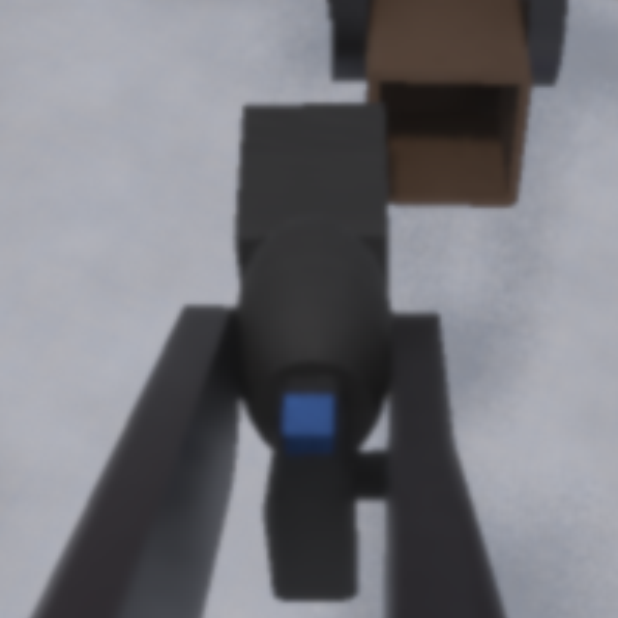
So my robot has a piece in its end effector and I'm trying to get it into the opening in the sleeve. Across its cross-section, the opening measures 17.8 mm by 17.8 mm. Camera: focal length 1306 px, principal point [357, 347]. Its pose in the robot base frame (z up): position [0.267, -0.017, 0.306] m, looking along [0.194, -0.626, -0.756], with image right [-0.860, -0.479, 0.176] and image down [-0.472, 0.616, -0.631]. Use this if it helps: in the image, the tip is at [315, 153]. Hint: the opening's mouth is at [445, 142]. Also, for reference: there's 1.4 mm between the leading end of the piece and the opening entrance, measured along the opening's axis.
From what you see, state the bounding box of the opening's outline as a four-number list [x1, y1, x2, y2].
[375, 80, 521, 199]

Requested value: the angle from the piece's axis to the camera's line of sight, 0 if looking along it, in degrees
41.2 degrees

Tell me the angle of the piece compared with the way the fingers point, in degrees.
26.7 degrees

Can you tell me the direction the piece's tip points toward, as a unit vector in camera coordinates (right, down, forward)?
[-0.02, -0.76, 0.65]

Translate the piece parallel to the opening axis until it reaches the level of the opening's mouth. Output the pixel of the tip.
[316, 148]

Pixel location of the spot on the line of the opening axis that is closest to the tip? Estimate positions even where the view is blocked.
[445, 148]

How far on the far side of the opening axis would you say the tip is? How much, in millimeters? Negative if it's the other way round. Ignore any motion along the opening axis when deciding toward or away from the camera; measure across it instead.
0.8

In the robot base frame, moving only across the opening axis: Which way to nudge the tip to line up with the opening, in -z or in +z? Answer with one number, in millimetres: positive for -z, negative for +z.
-4.0

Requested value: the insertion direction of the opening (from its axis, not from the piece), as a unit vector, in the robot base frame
[0.45, -0.88, -0.12]

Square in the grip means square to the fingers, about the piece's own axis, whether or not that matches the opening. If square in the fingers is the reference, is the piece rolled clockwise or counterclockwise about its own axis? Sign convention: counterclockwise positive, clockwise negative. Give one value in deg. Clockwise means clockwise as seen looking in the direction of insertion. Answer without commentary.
1.3

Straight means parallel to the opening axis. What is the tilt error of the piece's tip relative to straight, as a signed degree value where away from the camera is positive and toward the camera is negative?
-6.8°

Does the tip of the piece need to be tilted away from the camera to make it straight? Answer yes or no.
yes

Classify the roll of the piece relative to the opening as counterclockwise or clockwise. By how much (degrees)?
Counterclockwise, 1.6 degrees

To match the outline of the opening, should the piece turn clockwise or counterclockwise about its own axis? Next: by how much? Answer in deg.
Clockwise, 1.6 degrees

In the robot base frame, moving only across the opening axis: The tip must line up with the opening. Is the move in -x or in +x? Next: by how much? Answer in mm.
-x, 14.3 mm

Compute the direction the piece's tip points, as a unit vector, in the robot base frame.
[0.50, -0.87, -0.01]
